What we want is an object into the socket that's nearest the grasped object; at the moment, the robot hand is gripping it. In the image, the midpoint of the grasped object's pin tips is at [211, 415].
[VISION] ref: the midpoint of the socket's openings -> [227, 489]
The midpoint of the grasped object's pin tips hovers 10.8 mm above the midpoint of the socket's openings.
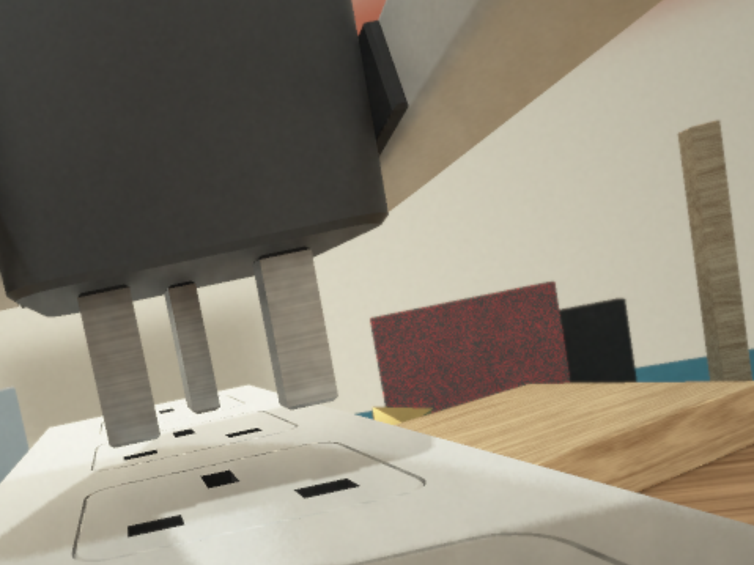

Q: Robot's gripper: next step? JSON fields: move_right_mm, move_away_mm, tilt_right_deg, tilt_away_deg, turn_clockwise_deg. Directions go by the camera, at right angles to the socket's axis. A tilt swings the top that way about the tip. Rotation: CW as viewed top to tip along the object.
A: {"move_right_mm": 0.2, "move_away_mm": 0.1, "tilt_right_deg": 0, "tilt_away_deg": 0, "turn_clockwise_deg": 0}
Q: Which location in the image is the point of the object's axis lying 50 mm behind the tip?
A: [136, 46]
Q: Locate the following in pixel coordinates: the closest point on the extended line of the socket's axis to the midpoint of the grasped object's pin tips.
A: [212, 414]
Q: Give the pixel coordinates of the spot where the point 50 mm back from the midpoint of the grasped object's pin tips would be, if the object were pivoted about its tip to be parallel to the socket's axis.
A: [136, 46]
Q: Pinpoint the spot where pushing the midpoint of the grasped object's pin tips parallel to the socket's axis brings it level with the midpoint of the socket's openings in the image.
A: [226, 490]
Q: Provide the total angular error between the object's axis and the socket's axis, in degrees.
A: 0.1°
